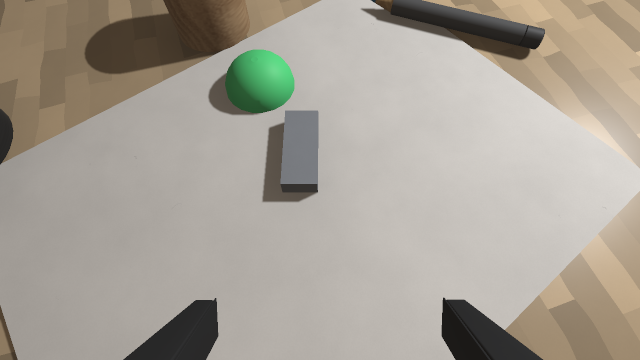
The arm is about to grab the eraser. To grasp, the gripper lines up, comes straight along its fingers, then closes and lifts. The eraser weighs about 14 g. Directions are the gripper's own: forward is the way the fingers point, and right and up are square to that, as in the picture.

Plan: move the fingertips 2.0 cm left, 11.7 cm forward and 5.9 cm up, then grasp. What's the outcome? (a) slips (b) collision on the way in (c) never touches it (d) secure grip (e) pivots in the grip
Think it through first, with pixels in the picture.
Open fingertips: (236, 145) and (356, 144)
Their height above the table: 1.1 cm
Way in: clear.
The fingers overlap it by 0.8 cm from their tips.
Width at the pads: 2.3 cm
Once gripped, the pads press on it head-on.
Weight: about 14 g
Center of mass: (300, 150)
The pads can hold that.
Answer: d

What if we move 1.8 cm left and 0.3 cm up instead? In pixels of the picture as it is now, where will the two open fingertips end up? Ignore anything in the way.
(167, 309) and (391, 308)

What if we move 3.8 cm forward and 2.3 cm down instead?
(243, 320) and (413, 320)
